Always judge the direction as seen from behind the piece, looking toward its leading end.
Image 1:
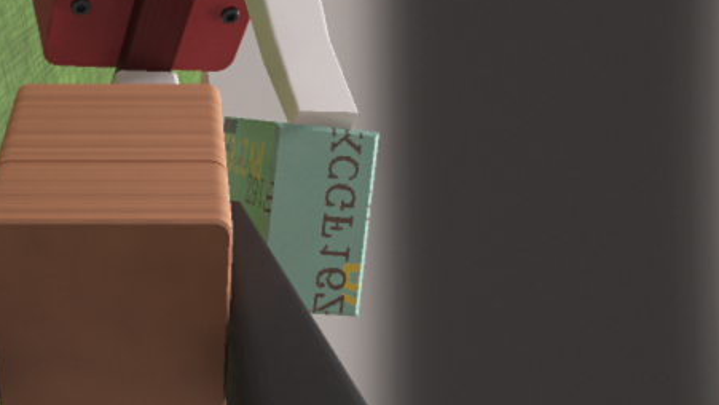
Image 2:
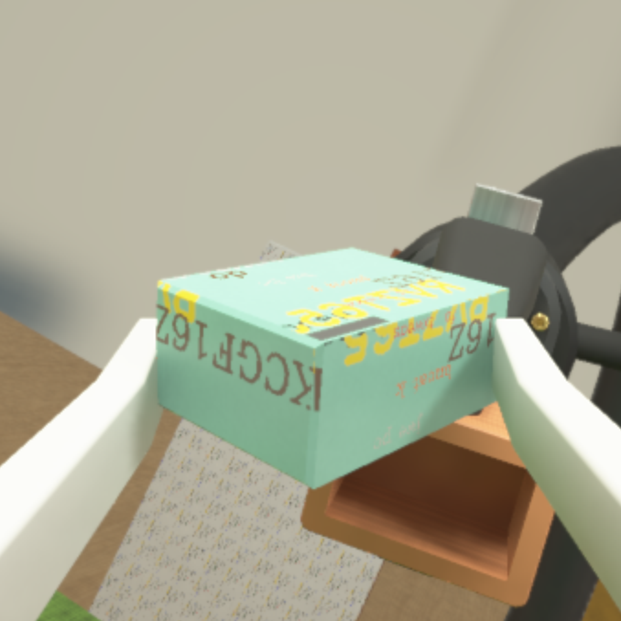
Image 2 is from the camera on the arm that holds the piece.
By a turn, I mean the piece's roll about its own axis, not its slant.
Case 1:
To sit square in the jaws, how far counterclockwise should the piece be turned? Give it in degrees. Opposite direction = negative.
5.6

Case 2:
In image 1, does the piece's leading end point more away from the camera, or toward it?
toward

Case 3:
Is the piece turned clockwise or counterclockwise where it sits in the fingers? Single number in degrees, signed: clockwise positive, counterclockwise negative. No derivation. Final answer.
5.6
